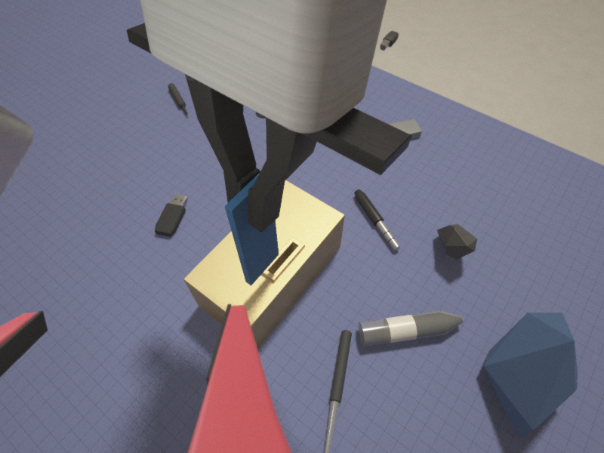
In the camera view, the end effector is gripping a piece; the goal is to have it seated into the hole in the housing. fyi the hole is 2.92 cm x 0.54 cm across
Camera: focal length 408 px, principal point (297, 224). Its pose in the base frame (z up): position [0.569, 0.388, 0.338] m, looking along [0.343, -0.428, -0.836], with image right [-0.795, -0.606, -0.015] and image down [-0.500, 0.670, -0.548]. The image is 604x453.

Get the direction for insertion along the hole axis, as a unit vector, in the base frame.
[0.00, 0.00, -1.00]
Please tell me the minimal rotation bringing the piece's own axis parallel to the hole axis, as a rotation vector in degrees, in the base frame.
[0, 0, 0]
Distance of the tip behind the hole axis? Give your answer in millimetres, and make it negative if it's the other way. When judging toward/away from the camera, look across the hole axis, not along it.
-14.5
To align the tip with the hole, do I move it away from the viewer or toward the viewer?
Away
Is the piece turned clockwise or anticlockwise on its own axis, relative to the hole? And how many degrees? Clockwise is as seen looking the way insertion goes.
0°
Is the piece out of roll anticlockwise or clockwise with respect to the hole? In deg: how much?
0°
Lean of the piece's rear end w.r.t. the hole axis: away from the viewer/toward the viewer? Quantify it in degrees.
0°
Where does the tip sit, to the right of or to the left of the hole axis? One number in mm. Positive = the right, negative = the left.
-14.7
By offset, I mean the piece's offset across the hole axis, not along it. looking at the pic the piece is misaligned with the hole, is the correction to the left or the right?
to the right
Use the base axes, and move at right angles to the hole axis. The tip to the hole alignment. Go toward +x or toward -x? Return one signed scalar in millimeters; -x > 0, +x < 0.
-0.2
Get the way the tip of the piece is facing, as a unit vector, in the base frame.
[0.00, 0.00, -1.00]
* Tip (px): (262, 268)
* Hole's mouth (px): (283, 257)
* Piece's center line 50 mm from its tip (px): (254, 226)
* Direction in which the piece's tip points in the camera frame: [0.02, 0.55, 0.84]
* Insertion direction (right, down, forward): [0.02, 0.55, 0.84]
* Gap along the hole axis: 16.2 mm
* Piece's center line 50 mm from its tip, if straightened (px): (254, 226)
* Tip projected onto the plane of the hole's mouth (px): (264, 279)
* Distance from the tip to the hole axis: 20.7 mm
